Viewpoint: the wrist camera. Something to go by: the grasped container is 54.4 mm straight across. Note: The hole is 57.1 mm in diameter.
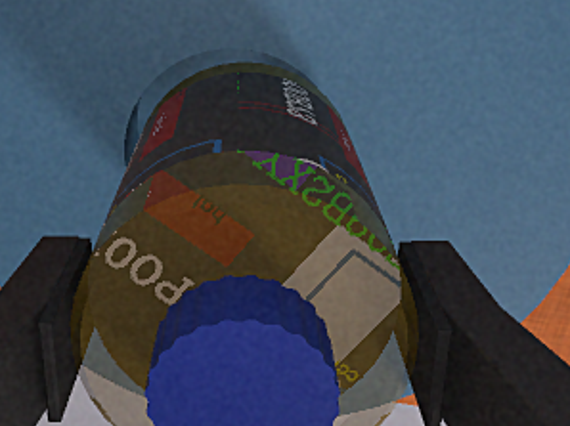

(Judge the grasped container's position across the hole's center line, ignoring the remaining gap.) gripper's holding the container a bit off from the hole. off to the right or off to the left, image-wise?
to the right
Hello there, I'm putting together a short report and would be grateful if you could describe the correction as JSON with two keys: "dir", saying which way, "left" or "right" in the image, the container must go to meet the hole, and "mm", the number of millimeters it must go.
{"dir": "left", "mm": 3.3}
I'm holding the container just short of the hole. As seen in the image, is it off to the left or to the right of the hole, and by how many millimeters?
To the right, 3.3 mm
